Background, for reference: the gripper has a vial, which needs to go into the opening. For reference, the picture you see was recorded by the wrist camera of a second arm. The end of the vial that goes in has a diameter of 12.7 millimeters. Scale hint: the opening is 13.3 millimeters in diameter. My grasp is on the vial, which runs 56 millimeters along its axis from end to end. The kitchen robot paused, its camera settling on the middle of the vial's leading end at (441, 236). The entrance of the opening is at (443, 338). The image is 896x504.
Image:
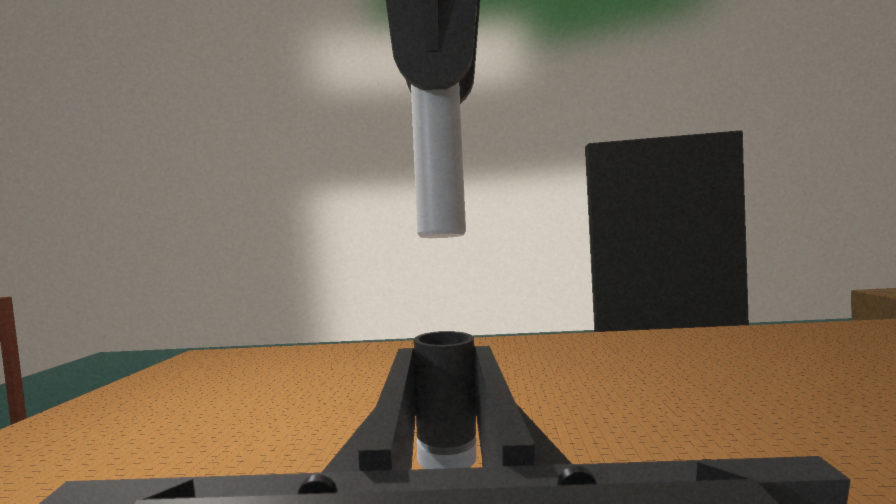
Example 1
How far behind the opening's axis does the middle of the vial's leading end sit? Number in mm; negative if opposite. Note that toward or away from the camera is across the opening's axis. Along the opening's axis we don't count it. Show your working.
Tip at (441, 236), opening at (443, 338)
Gap along the axis ≈ 26.7 mm
Pushed straight in, it lands at (444, 337)
Its miss has a component of 0.2 px away from the viewer
Scale that way ≈ 0.96 px/mm
Offset = 0.2 / 0.96 = 0.2 mm
=> 0.2

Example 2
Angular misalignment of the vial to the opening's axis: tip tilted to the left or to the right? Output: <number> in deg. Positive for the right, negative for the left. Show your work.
Tip at (441, 236)
30 mm back along its center line: (436, 122)
If it were straight, that would be at (438, 118)
The difference has a component of 2.1 px to the left
At about 3.86 px/mm, that's 2.1 / 3.86 = 0.5 mm
Its back end leans asin(0.5 / 30) = 1° that way, so its tip points to the right
=> 1

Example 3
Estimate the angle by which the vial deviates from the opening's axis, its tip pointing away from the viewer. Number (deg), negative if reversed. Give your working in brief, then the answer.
Tip at (441, 236)
30 mm back along its center line: (436, 122)
If it were straight, that would be at (438, 118)
The difference has a component of 3.2 px away from the viewer
At about 0.91 px/mm, that's 3.2 / 0.91 = 3.5 mm
Its back end leans asin(3.5 / 30) = 7° that way, so its tip points toward the viewer
=> -7

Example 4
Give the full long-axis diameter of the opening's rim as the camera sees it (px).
51 px

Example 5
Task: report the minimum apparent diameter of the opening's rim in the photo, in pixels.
13 px

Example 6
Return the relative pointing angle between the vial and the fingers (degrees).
7°
